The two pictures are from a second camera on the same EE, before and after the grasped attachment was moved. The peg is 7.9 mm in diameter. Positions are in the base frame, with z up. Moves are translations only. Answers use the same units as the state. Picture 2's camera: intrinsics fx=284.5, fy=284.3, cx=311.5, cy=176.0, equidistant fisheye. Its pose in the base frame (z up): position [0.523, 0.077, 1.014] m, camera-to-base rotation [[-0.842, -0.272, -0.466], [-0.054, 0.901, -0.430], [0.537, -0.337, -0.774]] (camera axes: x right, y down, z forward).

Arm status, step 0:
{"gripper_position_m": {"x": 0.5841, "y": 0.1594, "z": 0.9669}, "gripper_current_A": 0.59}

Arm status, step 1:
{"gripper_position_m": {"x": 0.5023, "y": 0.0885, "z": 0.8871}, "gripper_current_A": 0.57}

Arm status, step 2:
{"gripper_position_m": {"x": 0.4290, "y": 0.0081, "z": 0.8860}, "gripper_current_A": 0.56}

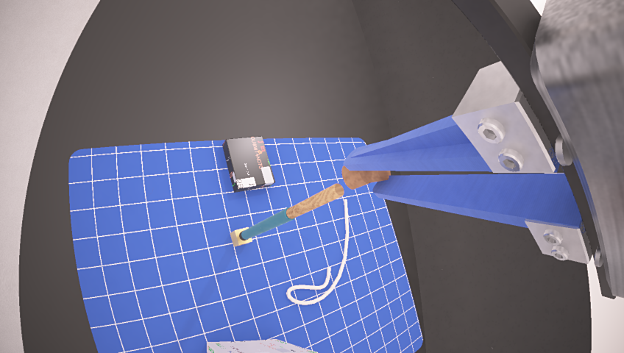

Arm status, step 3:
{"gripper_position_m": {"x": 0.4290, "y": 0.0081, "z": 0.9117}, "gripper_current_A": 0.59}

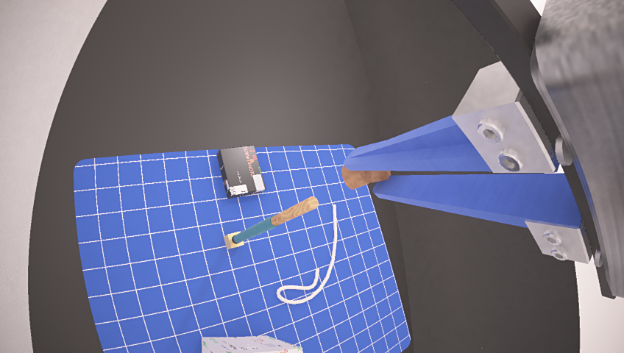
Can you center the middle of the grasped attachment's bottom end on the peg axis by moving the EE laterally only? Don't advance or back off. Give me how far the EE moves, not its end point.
{"x": 0.0030, "y": 0.0067, "z": 0.0000}
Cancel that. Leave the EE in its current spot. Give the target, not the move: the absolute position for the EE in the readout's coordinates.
{"x": 0.4290, "y": 0.0081, "z": 0.9117}
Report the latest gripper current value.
0.59 A
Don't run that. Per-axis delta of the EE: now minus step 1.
{"x": -0.0733, "y": -0.0804, "z": 0.0246}
